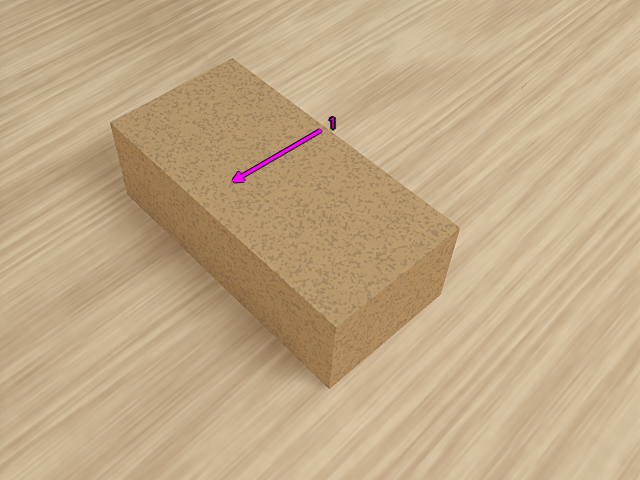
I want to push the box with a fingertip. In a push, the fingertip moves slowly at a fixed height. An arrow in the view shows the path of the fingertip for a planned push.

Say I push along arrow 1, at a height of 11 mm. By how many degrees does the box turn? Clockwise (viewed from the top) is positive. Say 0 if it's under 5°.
-29
